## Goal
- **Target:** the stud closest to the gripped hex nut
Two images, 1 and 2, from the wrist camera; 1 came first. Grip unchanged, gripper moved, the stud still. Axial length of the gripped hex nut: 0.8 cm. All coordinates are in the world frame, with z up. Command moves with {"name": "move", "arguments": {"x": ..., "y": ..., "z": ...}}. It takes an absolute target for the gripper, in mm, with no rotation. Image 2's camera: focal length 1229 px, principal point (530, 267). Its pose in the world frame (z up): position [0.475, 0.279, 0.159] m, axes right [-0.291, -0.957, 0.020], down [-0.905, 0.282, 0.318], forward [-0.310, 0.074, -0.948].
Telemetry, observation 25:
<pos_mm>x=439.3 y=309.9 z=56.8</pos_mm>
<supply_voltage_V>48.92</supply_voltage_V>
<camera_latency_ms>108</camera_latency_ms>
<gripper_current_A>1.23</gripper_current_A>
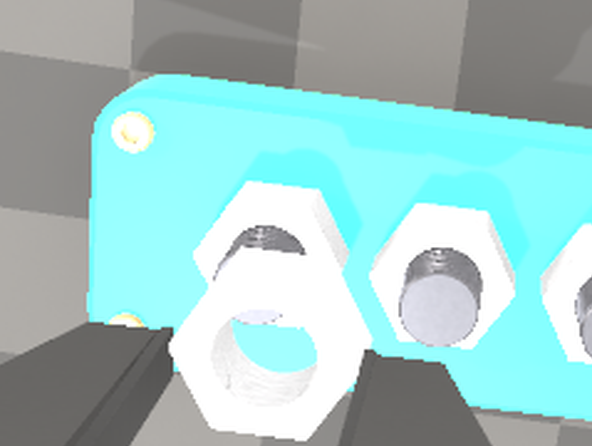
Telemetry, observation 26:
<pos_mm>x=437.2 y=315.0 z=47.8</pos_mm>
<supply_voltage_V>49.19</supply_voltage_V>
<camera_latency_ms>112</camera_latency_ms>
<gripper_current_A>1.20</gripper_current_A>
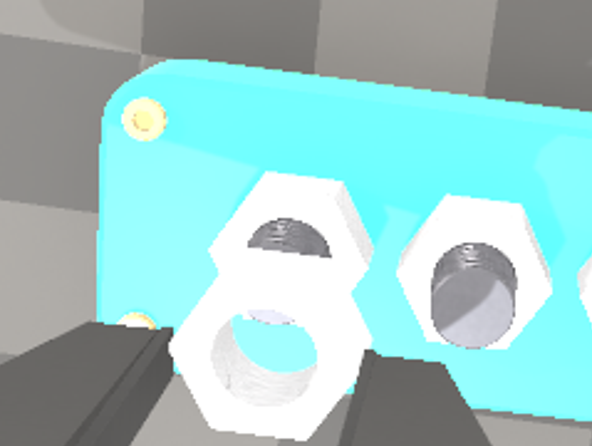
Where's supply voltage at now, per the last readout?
49.19 V
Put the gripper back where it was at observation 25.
{"name": "move", "arguments": {"x": 439.3, "y": 309.9, "z": 56.8}}
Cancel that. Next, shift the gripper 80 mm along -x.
{"name": "move", "arguments": {"x": 357.2, "y": 315.0, "z": 47.8}}
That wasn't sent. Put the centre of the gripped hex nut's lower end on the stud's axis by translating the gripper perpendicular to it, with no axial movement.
{"name": "move", "arguments": {"x": 438.5, "y": 317.4, "z": 47.8}}
